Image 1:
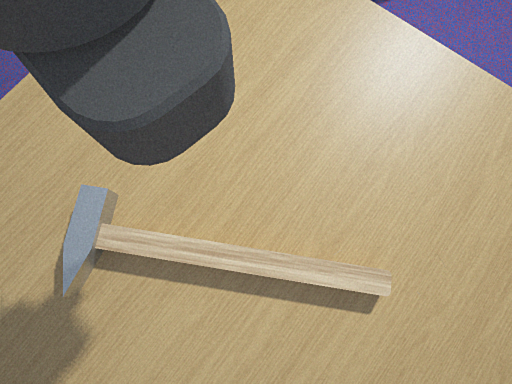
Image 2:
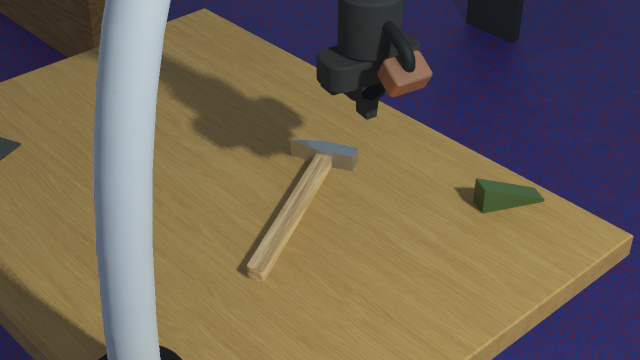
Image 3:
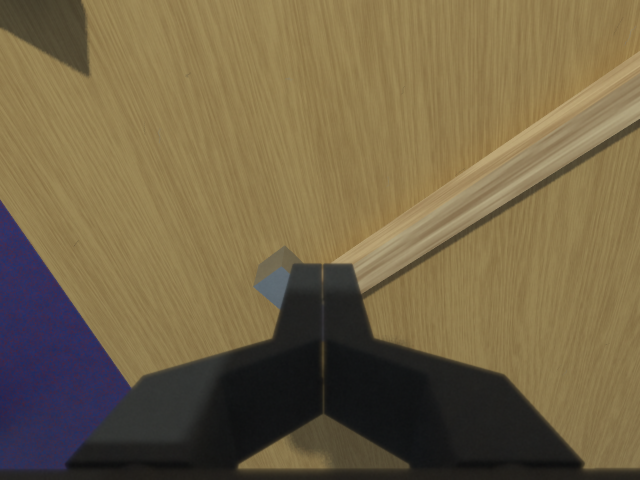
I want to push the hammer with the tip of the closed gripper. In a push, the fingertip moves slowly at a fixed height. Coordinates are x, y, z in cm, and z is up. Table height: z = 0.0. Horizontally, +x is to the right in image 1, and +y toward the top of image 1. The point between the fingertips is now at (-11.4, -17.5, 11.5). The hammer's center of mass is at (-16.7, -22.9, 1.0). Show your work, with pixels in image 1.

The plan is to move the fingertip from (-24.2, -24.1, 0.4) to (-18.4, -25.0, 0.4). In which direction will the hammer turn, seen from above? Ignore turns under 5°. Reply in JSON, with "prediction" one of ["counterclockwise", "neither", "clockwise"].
Center of mass: (112, 234)
Path: (16, 250) to (90, 262)
Looking along the push, its line passes 2.3 cm right of the center of mass.
Pushing on the right turns it counterclockwise.
Answer: {"prediction": "counterclockwise"}
